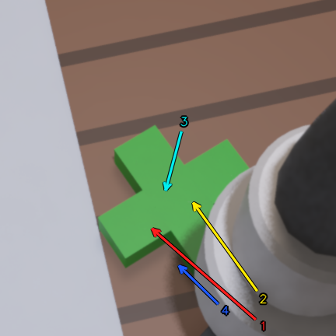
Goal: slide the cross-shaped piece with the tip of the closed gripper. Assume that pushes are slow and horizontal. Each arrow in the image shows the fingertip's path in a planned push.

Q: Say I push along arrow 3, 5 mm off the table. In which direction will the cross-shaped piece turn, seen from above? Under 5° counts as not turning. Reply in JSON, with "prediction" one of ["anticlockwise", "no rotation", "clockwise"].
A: {"prediction": "anticlockwise"}

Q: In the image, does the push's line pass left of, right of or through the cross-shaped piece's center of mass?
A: Left of it

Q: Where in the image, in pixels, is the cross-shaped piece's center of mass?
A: [176, 203]
